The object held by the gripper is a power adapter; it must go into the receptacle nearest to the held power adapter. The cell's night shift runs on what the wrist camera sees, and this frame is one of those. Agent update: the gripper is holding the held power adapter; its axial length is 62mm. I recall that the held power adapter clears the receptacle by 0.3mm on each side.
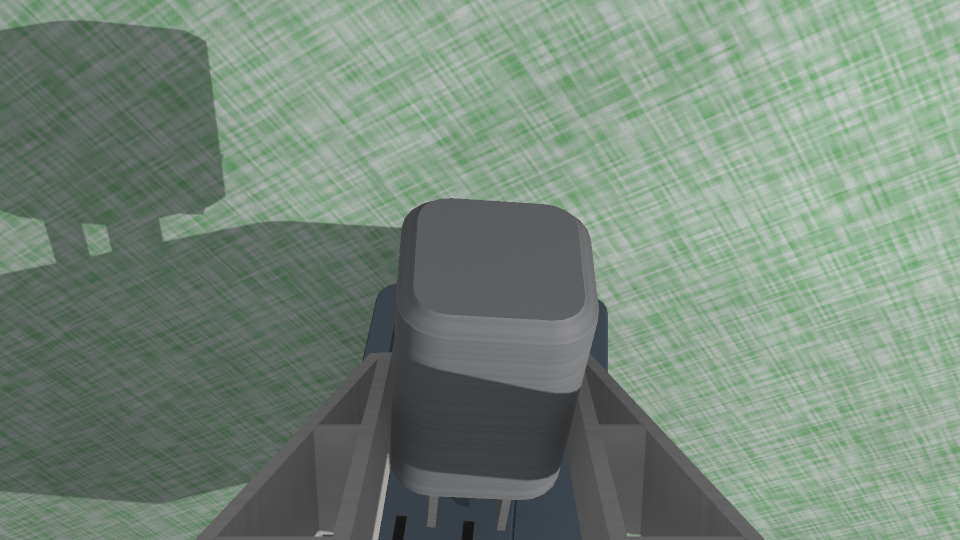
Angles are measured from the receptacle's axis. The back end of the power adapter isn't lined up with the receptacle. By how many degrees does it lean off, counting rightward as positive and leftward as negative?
+5°
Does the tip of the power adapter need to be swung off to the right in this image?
Yes.
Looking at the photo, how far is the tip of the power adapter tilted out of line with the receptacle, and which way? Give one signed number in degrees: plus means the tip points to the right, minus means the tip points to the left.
-5°
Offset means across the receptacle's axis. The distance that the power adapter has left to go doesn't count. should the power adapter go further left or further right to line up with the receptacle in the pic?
further left
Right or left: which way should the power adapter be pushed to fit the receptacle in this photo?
It should be pushed to the left.
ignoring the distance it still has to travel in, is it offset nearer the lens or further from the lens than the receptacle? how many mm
further from the lens, 2 mm
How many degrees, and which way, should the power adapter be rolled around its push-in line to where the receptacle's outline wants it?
5° clockwise.
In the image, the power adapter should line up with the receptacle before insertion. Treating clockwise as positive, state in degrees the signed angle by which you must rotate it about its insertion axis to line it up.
+5°
